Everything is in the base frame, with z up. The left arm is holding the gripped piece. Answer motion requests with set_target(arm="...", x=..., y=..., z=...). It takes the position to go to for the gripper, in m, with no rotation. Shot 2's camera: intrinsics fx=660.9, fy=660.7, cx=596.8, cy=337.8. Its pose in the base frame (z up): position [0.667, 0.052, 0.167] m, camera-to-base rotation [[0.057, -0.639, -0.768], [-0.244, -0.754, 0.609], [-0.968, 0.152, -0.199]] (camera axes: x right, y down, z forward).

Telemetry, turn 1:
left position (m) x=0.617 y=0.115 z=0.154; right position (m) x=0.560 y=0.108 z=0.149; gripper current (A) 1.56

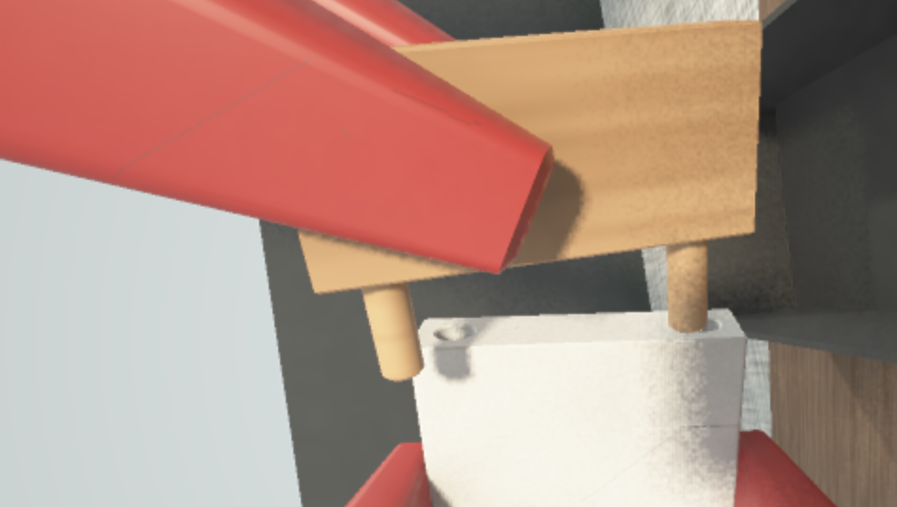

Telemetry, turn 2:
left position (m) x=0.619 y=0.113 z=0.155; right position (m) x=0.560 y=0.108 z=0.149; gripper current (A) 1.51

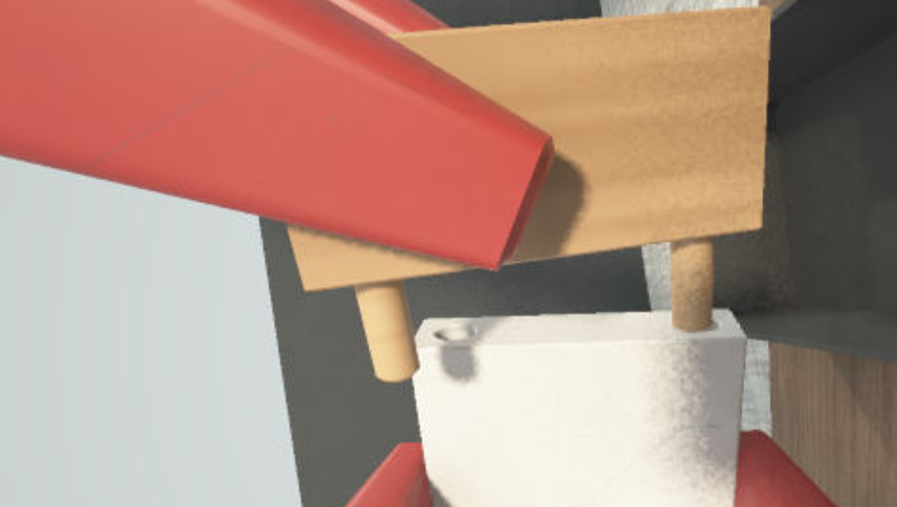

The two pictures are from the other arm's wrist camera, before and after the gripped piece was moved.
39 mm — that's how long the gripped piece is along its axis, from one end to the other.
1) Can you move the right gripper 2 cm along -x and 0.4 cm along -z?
set_target(arm="right", x=0.540, y=0.108, z=0.145)

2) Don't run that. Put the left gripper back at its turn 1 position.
set_target(arm="left", x=0.617, y=0.115, z=0.154)
